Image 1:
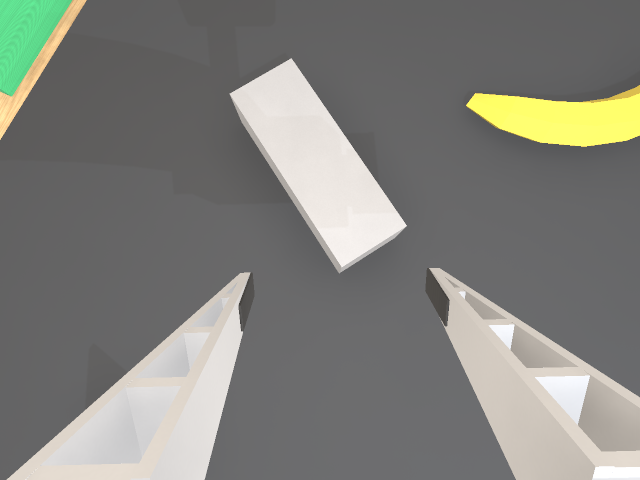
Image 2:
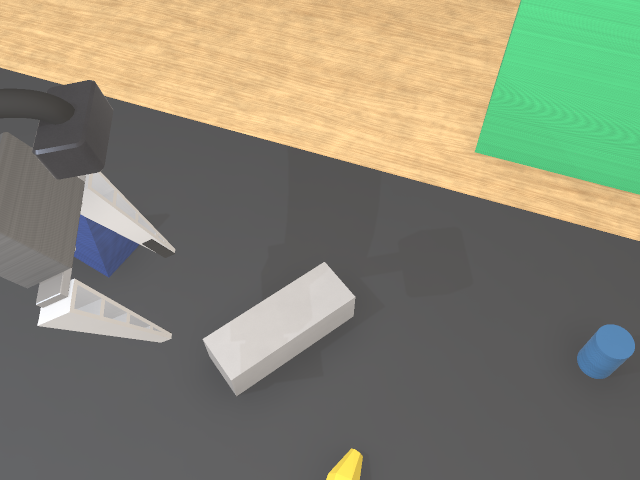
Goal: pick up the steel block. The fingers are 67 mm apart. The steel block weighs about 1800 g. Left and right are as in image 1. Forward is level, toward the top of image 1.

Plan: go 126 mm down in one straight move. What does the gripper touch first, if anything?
The table
